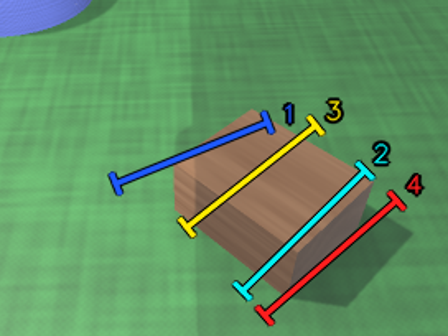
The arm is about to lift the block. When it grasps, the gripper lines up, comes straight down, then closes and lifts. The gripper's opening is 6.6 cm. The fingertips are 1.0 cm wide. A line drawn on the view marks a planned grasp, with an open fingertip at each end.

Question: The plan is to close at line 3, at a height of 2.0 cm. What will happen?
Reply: It's held firmly, and lifts cleanly.
